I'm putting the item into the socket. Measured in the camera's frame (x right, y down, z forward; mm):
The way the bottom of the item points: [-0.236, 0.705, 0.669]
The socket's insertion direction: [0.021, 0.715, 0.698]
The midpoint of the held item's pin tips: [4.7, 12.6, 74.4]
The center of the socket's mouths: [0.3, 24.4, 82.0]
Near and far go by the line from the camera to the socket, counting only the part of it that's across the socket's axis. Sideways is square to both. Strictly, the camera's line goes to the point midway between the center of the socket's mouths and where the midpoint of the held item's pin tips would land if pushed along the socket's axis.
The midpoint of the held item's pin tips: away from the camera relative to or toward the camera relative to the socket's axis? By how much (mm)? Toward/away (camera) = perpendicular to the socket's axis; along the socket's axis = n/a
Away, 3.0 mm
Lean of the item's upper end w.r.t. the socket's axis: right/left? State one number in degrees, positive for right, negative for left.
15
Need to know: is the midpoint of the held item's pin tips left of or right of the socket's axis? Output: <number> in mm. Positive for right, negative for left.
4.6
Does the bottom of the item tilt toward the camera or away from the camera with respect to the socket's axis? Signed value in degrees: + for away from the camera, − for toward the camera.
-1
